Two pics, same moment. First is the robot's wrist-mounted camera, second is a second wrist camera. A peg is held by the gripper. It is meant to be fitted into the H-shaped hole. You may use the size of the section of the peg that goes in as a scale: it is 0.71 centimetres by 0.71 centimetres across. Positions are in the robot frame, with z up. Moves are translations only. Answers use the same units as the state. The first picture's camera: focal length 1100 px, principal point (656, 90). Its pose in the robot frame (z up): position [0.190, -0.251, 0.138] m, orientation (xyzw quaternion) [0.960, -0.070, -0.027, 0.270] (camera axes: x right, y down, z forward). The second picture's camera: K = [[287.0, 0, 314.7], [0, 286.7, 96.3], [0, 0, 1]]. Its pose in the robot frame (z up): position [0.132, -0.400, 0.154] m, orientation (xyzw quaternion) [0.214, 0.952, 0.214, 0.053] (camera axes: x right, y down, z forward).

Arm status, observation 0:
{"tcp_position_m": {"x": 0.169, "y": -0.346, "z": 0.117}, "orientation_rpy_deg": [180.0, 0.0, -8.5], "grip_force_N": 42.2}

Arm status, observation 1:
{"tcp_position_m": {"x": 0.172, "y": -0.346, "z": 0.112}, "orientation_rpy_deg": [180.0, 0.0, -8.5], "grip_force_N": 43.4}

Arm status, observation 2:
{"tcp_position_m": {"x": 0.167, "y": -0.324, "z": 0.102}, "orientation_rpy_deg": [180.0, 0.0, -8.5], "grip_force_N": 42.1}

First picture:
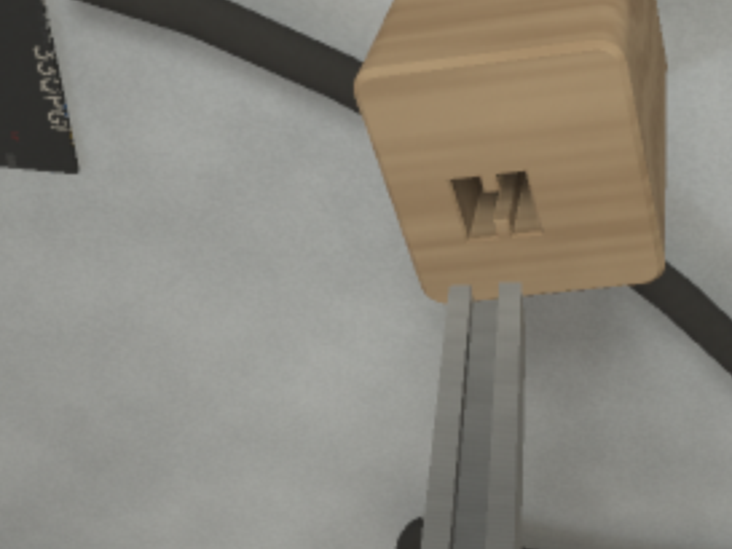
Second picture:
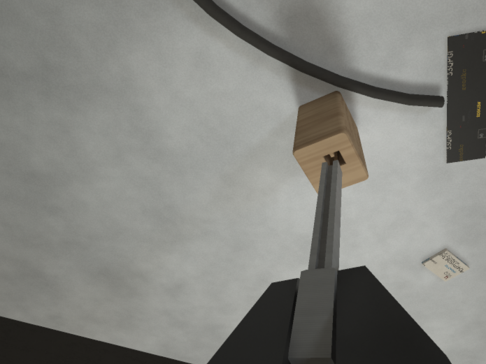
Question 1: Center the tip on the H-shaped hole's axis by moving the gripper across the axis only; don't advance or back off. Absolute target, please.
{"x": 0.167, "y": -0.319, "z": 0.102}

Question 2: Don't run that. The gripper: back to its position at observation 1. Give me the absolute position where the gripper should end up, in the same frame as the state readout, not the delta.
{"x": 0.172, "y": -0.346, "z": 0.112}
